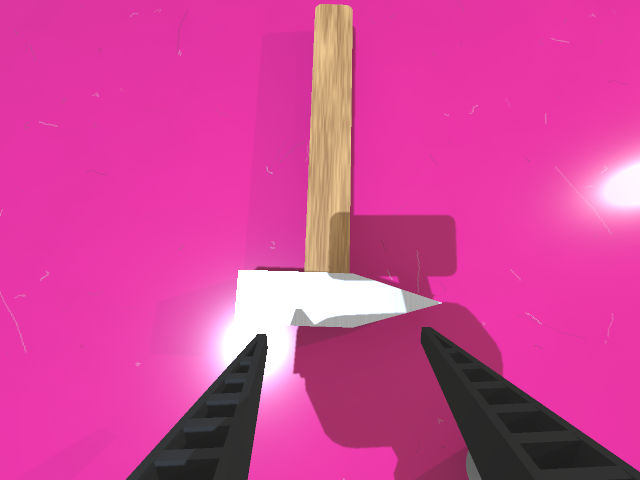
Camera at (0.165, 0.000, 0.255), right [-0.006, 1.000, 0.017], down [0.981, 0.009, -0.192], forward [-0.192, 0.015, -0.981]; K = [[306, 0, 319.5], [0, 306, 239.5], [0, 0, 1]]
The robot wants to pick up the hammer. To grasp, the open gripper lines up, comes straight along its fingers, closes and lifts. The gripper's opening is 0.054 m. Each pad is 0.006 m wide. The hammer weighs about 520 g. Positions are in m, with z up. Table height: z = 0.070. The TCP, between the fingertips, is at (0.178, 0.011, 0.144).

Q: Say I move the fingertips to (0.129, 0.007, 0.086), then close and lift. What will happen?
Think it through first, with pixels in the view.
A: Open fingertips: (279, 237) and (375, 234)
Their height above the table: 0.016 m
Way in: clear.
The fingers overlap it by 0.007 m from their tips.
Width at the pads: 0.024 m
Once gripped, the pads press on it about 5° from head-on.
Weight: about 520 g
Center of mass: (320, 281)
The pads can hold that.
Answer: It's held firmly, and lifts cleanly.

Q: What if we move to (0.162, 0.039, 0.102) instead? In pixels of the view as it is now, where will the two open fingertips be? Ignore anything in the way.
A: (338, 295) and (446, 291)

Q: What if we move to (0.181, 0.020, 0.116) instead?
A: (298, 340) and (421, 335)
